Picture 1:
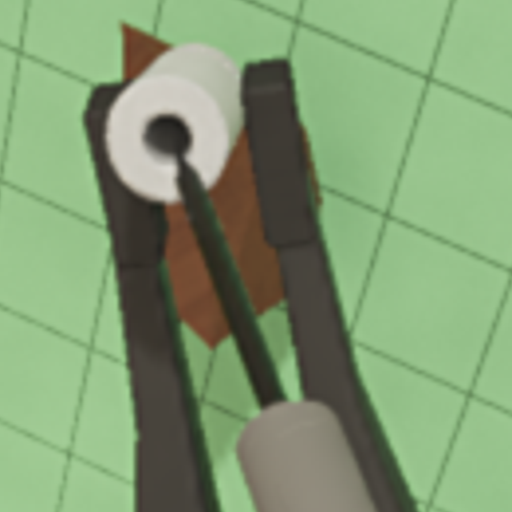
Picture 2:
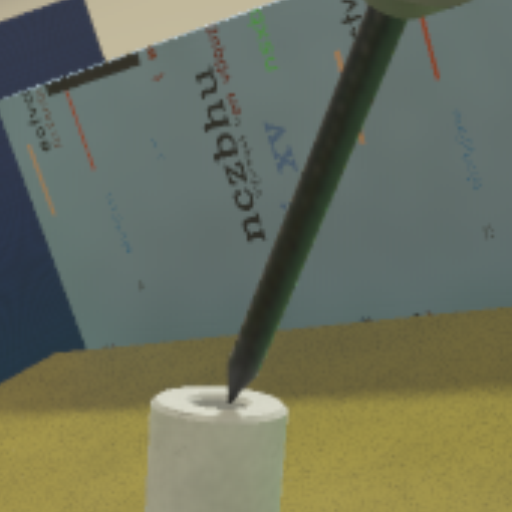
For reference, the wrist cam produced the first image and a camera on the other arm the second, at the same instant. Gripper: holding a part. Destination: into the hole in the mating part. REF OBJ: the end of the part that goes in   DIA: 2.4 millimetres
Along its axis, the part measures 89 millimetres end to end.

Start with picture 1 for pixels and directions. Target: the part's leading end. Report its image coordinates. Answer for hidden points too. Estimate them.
(177, 153)
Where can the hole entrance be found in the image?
(167, 140)
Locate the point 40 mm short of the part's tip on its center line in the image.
(309, 498)
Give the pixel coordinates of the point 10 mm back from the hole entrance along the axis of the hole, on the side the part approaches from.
(154, 158)
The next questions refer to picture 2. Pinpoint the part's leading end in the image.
(229, 401)
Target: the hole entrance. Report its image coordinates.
(219, 400)
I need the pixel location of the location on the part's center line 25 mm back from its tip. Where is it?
(347, 111)
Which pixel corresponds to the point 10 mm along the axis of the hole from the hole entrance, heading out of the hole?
(228, 264)
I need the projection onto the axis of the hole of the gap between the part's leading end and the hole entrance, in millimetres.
0.2 mm
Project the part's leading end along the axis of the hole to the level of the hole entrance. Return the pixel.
(228, 405)
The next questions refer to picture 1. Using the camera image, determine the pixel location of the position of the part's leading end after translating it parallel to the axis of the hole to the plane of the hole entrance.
(178, 153)
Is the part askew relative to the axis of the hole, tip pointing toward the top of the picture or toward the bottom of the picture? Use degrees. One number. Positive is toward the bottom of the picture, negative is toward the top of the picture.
-28
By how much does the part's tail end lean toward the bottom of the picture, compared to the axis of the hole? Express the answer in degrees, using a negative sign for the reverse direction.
28
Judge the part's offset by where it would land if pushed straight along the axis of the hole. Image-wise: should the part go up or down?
Up
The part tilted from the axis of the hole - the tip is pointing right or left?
Left
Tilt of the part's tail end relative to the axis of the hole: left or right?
Right
